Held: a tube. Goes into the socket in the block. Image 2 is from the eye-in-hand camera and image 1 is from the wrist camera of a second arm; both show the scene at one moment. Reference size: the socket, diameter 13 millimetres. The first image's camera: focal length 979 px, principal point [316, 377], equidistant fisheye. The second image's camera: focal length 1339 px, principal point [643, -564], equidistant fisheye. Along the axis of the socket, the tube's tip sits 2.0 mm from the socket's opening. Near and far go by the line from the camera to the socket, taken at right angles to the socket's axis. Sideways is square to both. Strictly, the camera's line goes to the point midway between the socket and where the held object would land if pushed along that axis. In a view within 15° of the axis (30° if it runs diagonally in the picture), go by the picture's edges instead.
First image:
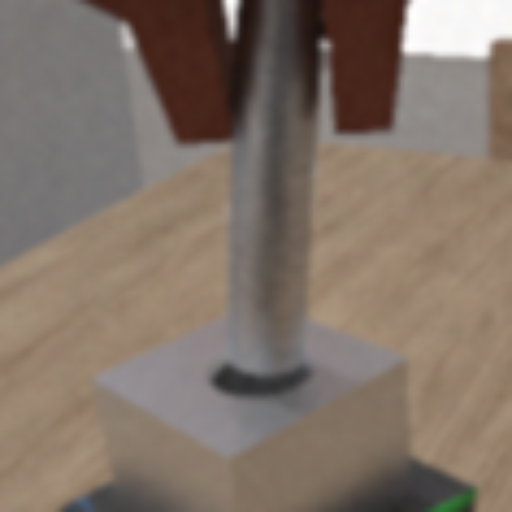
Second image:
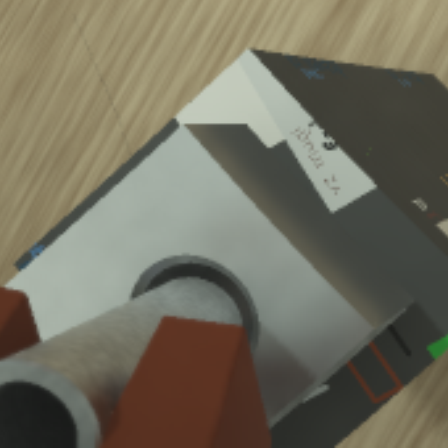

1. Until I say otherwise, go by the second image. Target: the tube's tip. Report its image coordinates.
[194, 324]

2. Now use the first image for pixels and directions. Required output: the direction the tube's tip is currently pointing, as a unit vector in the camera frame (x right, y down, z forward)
[-0.06, 0.87, 0.49]

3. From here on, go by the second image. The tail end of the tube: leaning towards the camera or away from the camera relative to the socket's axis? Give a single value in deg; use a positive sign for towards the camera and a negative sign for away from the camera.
6

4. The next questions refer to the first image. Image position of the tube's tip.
[265, 355]

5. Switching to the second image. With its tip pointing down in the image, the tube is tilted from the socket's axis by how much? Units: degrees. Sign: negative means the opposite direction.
-3

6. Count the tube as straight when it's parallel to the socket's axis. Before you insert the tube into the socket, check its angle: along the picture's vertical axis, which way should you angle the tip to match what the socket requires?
Down

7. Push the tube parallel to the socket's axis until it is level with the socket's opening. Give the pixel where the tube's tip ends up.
[200, 321]

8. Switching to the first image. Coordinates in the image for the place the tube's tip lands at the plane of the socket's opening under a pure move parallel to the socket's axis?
[266, 368]

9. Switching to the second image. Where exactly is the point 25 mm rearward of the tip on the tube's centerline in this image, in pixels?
[131, 364]

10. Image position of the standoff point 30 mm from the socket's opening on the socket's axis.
[75, 362]

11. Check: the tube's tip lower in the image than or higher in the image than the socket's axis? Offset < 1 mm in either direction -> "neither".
neither

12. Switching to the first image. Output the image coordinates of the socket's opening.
[260, 369]

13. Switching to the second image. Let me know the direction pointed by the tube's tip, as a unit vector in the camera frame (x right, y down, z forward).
[-0.09, 0.47, 0.88]

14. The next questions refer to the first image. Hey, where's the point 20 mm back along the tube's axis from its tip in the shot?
[271, 215]

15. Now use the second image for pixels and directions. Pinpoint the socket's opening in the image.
[192, 320]

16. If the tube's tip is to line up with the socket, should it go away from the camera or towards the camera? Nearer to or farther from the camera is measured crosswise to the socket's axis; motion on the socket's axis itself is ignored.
Away

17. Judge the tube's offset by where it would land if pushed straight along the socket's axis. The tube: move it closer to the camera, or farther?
Farther

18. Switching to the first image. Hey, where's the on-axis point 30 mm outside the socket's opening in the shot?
[237, 155]
